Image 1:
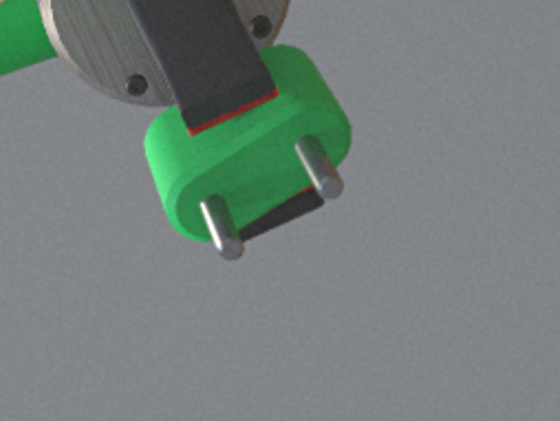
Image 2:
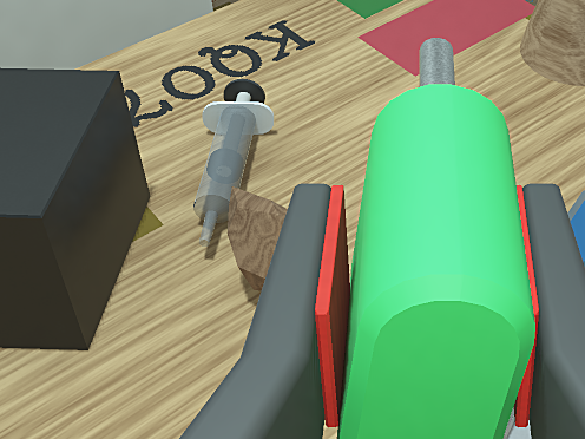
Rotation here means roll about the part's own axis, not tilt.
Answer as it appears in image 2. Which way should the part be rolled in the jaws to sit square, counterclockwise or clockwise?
Counterclockwise

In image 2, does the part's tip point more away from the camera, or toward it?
Away

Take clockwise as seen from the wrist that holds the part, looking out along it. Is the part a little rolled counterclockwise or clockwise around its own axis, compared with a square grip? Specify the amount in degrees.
Clockwise, 8.8°

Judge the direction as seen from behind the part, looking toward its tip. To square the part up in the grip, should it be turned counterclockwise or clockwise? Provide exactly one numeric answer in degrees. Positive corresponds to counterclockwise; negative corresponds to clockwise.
8.8

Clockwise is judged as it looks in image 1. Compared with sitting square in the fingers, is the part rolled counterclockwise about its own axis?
Yes
